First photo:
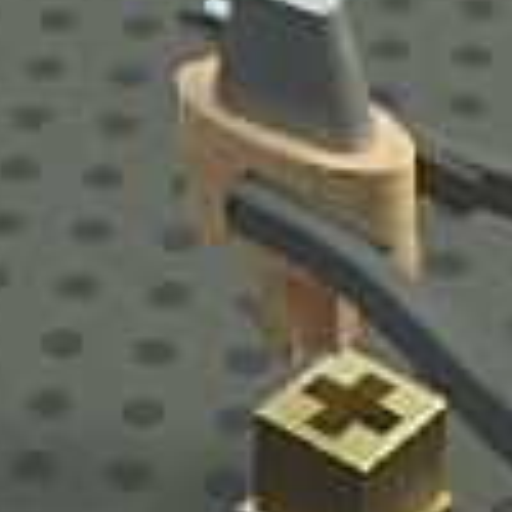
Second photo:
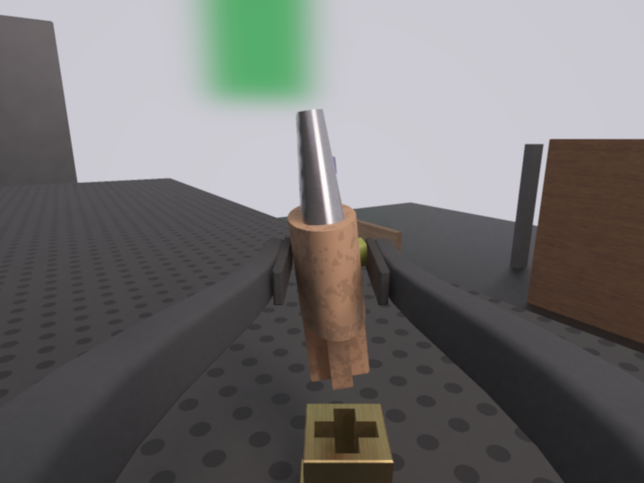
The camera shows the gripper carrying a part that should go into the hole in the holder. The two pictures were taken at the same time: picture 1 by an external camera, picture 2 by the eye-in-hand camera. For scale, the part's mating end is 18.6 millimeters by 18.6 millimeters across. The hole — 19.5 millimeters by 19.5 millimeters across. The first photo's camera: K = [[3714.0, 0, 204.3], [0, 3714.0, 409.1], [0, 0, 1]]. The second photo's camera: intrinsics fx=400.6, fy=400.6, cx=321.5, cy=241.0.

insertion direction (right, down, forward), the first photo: [-0.02, 0.76, 0.65]
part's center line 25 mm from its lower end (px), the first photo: (300, 229)
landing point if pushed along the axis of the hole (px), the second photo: (338, 407)
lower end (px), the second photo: (339, 372)

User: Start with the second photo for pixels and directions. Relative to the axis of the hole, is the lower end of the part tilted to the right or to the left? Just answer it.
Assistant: right
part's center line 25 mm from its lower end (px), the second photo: (330, 300)
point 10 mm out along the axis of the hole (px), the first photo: (354, 362)
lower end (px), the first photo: (305, 330)

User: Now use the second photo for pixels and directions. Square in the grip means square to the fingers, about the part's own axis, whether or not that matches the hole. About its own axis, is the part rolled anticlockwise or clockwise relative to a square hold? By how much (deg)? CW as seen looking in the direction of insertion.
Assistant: 5.3° anticlockwise
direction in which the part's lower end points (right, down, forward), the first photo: [0.06, 0.69, 0.72]

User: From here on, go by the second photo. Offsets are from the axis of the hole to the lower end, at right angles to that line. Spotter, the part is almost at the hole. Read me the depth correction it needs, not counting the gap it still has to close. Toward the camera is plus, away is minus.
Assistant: +9.9 mm

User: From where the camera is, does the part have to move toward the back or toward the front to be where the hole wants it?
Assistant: front
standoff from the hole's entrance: 13.3 mm
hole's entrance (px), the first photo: (351, 404)
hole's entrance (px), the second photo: (345, 429)

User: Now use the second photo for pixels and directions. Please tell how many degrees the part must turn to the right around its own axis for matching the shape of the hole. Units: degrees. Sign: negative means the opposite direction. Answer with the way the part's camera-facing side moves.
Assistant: -5.3
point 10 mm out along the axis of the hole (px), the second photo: (346, 400)
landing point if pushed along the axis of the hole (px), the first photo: (303, 386)
